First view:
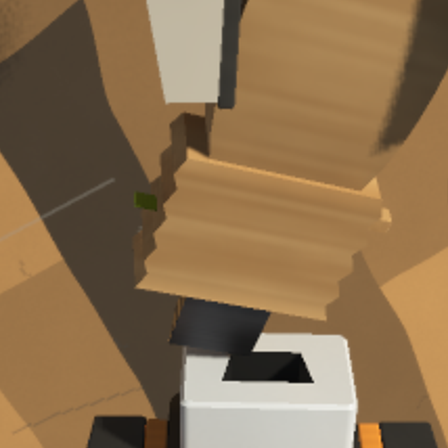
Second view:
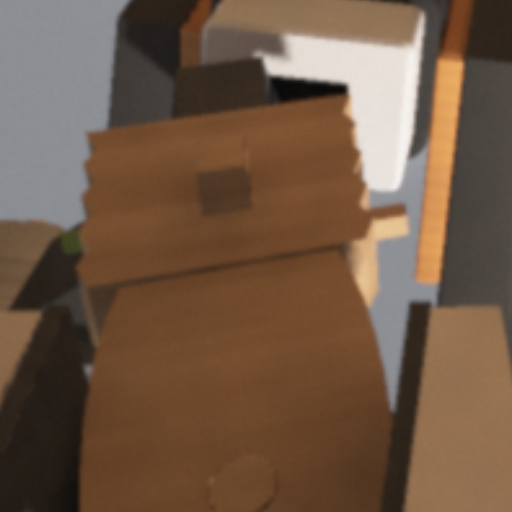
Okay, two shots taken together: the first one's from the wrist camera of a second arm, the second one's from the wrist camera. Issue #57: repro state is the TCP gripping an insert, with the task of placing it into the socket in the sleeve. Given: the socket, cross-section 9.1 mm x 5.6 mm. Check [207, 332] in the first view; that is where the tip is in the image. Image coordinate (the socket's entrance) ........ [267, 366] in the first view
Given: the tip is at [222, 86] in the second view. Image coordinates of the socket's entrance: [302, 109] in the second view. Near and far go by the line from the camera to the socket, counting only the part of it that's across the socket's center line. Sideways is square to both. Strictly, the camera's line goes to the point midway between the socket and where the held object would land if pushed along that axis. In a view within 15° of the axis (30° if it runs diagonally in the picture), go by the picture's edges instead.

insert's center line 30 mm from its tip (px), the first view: [317, 76]
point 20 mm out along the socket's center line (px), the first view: [277, 176]
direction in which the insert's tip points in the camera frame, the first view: [-0.30, 0.61, 0.73]
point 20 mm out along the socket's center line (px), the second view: [244, 239]
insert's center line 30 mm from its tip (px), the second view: [241, 397]
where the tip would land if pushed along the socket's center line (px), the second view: [230, 74]
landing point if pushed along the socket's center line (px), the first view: [207, 352]

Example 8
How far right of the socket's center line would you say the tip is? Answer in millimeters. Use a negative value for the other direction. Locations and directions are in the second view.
-6.5

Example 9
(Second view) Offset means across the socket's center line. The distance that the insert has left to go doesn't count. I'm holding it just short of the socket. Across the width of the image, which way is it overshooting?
To the left.

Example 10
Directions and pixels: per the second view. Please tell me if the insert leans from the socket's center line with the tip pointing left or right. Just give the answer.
left

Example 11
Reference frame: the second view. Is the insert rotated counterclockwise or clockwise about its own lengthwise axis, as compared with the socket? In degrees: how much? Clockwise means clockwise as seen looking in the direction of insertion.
counterclockwise, 7°

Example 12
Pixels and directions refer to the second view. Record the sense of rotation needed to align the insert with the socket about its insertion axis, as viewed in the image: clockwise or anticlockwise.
clockwise

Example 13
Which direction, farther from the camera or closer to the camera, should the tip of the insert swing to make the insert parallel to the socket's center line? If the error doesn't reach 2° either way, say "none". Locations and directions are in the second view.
farther

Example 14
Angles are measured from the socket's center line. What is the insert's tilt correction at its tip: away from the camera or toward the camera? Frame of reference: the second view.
The tip needs 6° away from the camera.

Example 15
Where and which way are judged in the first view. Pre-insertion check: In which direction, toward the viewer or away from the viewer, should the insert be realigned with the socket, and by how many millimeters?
Toward the viewer, 2.3 mm

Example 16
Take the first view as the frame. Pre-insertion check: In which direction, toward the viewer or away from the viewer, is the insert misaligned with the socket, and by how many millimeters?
Away from the viewer, 2.3 mm

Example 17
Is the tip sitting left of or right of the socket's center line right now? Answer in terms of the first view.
left

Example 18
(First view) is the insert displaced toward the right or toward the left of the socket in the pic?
toward the left
